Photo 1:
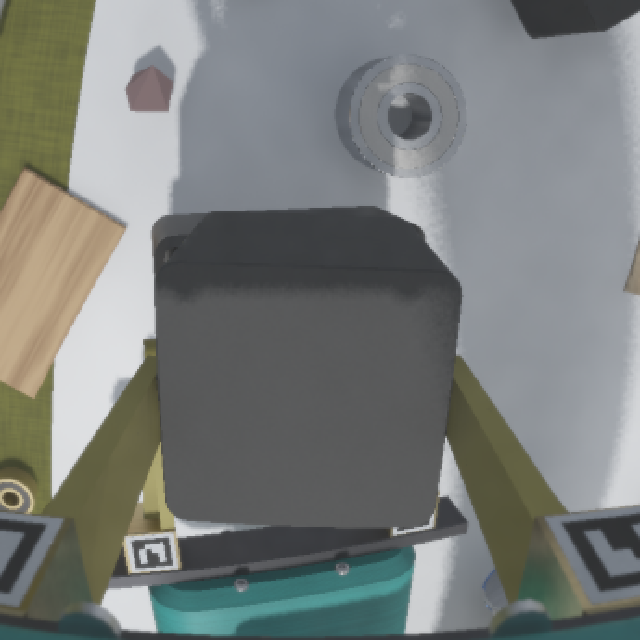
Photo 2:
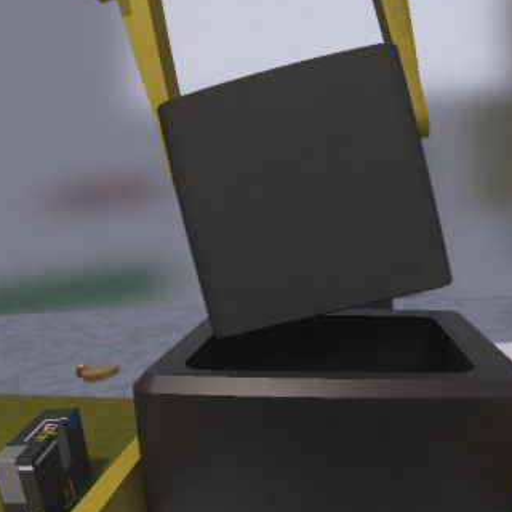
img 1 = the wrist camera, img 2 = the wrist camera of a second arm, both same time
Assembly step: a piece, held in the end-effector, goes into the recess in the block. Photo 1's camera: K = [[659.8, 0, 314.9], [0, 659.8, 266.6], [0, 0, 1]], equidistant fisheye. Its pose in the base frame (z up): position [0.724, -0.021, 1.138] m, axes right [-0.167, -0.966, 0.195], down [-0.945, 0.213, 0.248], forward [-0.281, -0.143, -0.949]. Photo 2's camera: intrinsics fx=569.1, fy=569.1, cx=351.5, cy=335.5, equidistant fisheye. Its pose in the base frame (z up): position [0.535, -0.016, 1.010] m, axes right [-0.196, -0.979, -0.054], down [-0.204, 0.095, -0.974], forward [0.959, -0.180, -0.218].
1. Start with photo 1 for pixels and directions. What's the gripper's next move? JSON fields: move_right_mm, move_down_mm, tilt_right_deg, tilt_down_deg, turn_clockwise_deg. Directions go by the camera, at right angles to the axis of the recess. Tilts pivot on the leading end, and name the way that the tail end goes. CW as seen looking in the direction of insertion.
{"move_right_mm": -1.0, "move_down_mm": 17.7, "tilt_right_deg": 14, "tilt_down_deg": 1, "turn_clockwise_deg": -2}

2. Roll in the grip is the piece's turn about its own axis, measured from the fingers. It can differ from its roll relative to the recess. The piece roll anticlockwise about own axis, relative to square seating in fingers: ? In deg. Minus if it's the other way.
-2
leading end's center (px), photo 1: (304, 317)
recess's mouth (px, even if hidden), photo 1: (294, 374)
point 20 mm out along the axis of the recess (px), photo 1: (314, 408)
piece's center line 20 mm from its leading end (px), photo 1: (304, 347)
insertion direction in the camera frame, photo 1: [-0.26, -0.25, 0.93]
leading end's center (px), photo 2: (336, 294)
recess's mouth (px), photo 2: (330, 337)
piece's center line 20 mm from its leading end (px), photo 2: (316, 212)
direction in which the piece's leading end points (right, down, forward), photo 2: [0.23, 0.95, 0.21]
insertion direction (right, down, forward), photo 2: [-0.02, 0.98, 0.22]
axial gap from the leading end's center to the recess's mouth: 6.5 mm
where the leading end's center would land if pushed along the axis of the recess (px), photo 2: (335, 321)
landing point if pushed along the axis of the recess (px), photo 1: (297, 308)
